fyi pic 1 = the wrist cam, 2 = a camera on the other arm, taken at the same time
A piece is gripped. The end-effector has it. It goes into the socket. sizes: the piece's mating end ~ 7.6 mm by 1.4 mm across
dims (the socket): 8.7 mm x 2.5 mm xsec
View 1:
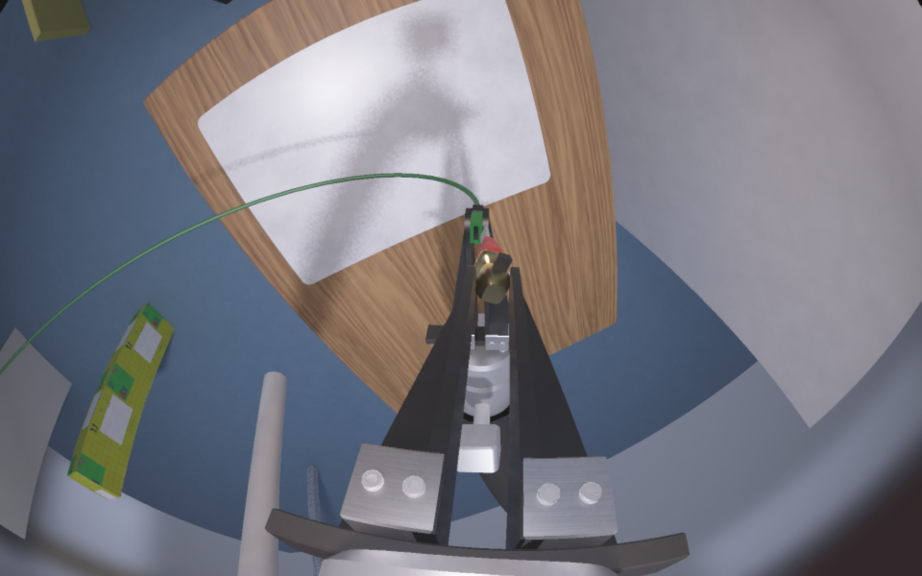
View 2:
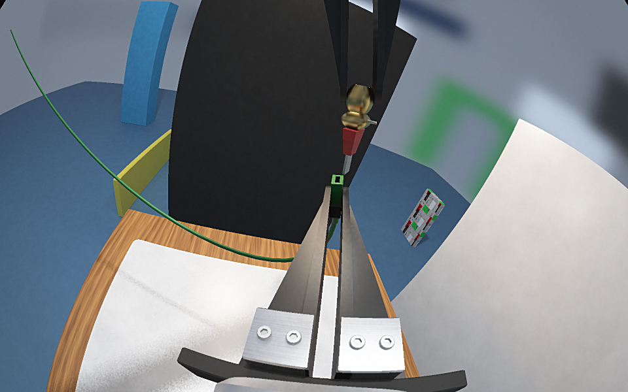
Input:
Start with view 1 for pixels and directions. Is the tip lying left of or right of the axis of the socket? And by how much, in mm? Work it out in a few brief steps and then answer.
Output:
Tip at (483, 231), socket at (476, 233)
Gap along the axis ≈ 3.2 mm
Pushed straight in, it lands at (484, 228)
Its miss has a component of 7.5 px right
Scale that way ≈ 1.85 px/mm
Offset = 7.5 / 1.85 = 4.1 mm
Final answer: 4.1 mm right

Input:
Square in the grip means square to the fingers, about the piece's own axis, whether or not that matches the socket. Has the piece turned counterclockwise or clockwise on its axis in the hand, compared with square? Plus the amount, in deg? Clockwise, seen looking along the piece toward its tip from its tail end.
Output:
21 degrees clockwise

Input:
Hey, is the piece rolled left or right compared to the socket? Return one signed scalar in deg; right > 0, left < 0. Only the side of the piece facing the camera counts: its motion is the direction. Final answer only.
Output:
21

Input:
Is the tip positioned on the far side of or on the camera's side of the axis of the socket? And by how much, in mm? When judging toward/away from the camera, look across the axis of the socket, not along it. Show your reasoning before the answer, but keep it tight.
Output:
View 1: tip at (483, 231), socket at (476, 233)
View 2: tip at (345, 172), socket at (337, 179)
Let g be the gap along the axis, d the offset away from view 1's camera, and s the offset to the right in view 1
s ≈ 4.1 mm
In view 1 it looks -1.4 mm out along the axis: 0.51 g + 0.86 d - 0.02 s = -1.4
In view 2 it looks 4.2 mm out along the axis: 0.91 g - 0.41 d - 0.04 s = 4.2
Solving: g = 3.2 mm, d = -3.5 mm
Final answer: 3.5 mm to the camera's side
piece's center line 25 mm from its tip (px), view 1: (488, 258)
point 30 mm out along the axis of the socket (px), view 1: (472, 265)
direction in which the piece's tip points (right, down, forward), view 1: [-0.04, -0.67, 0.74]
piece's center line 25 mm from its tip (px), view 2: (353, 131)
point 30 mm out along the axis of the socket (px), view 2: (340, 128)
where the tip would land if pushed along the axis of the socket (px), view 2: (345, 177)
